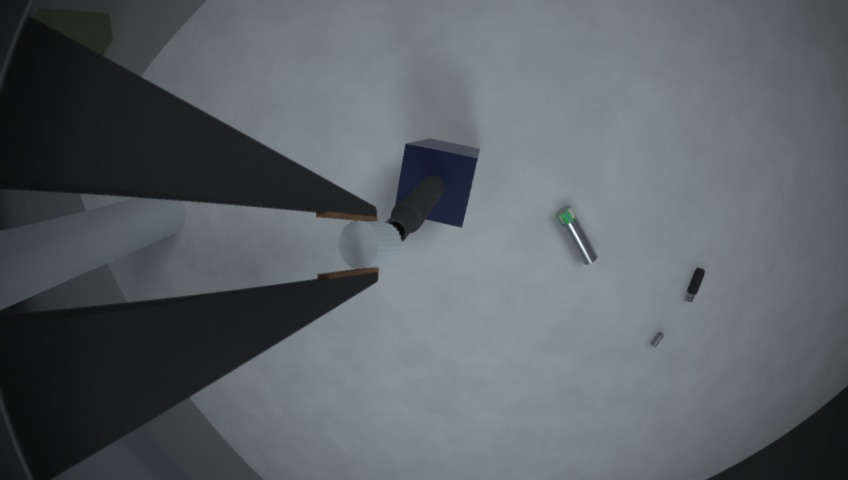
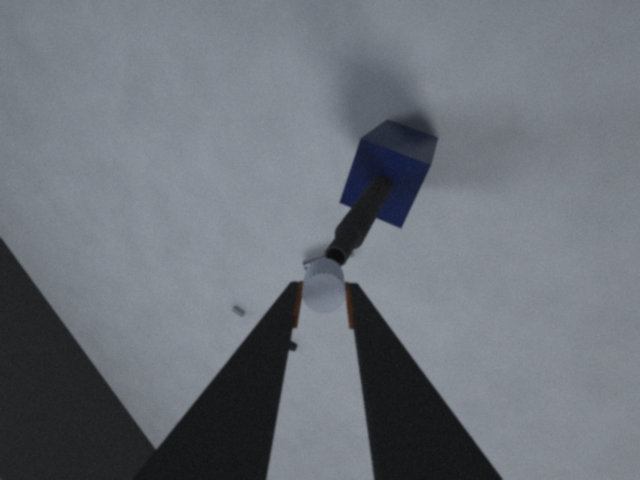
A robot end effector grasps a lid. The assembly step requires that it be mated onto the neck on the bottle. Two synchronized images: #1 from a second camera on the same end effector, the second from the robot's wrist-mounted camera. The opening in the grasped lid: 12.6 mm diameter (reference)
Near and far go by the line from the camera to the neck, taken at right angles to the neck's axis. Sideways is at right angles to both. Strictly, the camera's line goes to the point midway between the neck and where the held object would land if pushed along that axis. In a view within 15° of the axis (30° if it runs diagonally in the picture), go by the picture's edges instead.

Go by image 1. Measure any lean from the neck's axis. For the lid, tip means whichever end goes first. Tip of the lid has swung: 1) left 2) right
2

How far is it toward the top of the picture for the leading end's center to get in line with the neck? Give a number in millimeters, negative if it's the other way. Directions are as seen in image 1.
-1

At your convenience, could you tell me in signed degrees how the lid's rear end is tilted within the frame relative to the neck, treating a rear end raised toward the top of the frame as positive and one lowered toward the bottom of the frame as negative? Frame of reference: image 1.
+17.3°

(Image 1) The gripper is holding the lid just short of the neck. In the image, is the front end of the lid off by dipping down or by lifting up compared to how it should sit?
down
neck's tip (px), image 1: (394, 231)
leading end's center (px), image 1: (382, 244)
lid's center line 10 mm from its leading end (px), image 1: (368, 244)
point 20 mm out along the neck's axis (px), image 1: (380, 248)
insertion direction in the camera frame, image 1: [0.18, -0.32, 0.93]
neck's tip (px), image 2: (335, 256)
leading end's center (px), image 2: (324, 276)
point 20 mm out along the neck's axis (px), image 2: (320, 280)
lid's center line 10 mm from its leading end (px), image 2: (324, 286)
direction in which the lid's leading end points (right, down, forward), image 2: [0.01, -0.29, 0.96]
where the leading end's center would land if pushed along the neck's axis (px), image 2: (336, 256)
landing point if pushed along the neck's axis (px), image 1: (394, 230)

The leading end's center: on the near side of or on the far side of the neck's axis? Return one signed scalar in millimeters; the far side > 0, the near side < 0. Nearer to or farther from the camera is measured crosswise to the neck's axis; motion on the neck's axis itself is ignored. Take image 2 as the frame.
0
